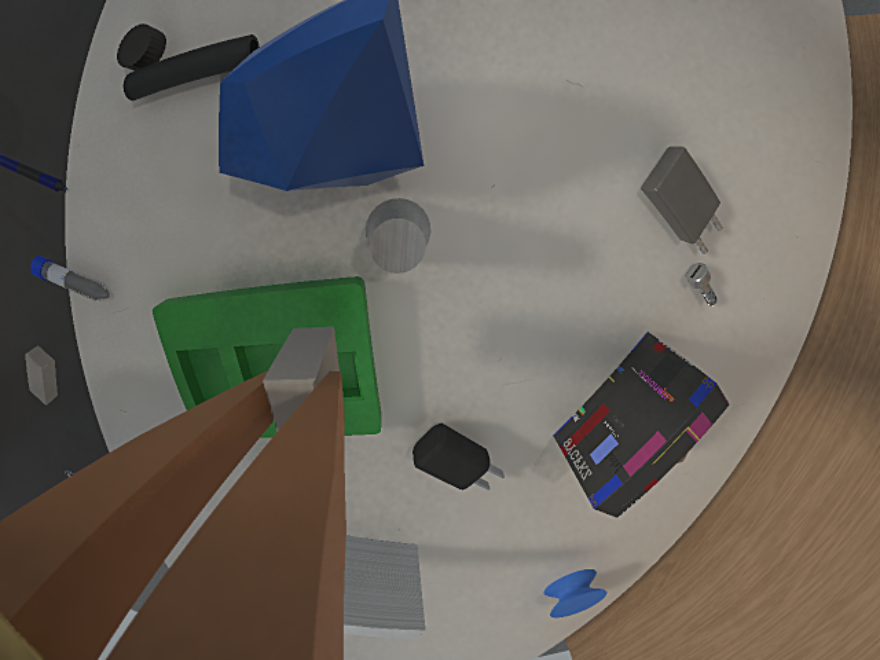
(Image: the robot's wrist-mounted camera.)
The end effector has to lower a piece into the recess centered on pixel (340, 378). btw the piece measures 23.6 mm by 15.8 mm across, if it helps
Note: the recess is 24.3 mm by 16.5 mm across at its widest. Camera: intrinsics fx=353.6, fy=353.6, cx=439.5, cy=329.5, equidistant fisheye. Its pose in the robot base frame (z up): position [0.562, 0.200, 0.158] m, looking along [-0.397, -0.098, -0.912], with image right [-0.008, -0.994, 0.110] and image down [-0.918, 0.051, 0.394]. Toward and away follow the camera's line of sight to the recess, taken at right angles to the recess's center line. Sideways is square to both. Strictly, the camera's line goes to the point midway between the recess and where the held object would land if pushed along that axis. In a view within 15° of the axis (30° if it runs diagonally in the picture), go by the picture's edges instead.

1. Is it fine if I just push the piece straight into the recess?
Not yet. Turn the piece 2° counterclockwise, as seen from its back end. Move the piece 12.3 mm right and 22.7 mm away from the camera. Then slide it straight in.
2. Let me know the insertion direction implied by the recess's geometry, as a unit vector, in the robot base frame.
[0.00, 0.00, -1.00]
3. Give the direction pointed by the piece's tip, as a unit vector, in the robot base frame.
[0.00, 0.02, -1.00]
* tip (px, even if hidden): (317, 354)
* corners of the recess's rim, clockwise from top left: (319, 357), (353, 354), (360, 398), (328, 400)
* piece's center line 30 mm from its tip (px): (302, 398)
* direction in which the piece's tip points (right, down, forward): [-0.13, -0.39, 0.91]
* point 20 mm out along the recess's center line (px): (334, 402)
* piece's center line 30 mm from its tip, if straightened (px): (299, 398)
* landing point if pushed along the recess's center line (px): (329, 329)
